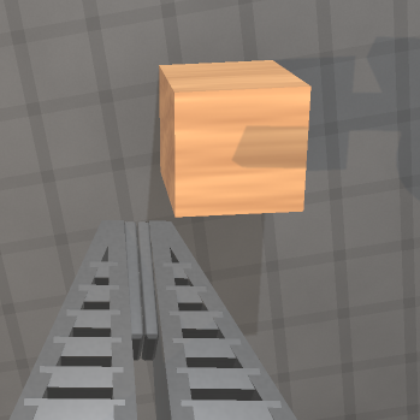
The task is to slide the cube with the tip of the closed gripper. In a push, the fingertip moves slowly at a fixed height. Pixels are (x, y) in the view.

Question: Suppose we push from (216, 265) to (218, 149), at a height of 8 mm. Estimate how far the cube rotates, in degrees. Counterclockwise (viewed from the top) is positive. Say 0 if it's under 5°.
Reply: 0
